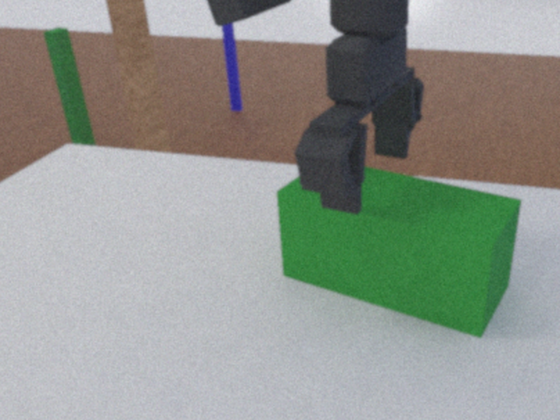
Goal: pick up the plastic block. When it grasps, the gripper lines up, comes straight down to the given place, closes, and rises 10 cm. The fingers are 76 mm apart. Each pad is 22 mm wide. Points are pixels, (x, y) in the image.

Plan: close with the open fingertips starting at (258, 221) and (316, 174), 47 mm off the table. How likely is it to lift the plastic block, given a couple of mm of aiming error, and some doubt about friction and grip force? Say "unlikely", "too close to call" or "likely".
too close to call
